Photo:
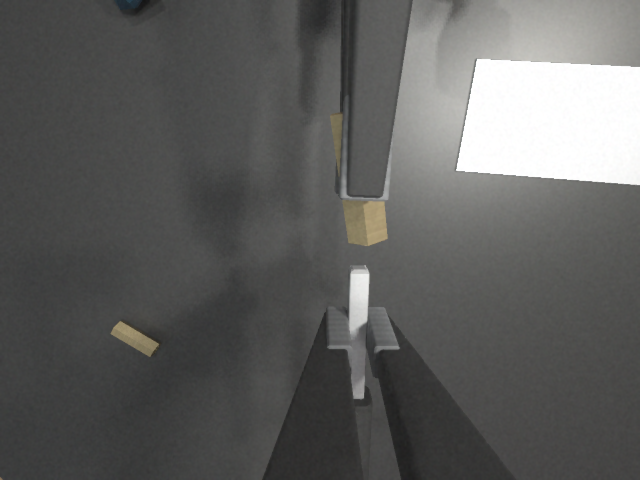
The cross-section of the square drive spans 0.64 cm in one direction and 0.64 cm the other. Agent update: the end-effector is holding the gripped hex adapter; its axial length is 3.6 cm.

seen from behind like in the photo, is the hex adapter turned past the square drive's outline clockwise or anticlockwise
anticlockwise

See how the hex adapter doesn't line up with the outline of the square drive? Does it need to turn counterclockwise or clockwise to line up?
clockwise

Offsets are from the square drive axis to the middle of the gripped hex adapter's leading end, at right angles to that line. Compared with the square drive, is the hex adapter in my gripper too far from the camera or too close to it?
It's too close to the camera.

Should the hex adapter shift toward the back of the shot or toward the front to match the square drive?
Toward the back

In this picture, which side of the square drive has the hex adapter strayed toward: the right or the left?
It has strayed toward the right.

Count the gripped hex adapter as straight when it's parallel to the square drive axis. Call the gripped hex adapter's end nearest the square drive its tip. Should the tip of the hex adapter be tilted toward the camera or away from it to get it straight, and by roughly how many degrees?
Toward the camera, 12°

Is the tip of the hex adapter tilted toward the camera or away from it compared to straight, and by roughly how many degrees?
Away from the camera, 12°

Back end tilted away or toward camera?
toward

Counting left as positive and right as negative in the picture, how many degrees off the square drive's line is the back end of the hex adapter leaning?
8°

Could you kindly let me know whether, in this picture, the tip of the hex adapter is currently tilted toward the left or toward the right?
The tip is tilted toward the right.

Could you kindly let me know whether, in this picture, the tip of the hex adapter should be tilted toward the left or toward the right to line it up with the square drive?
The tip should be tilted toward the left.
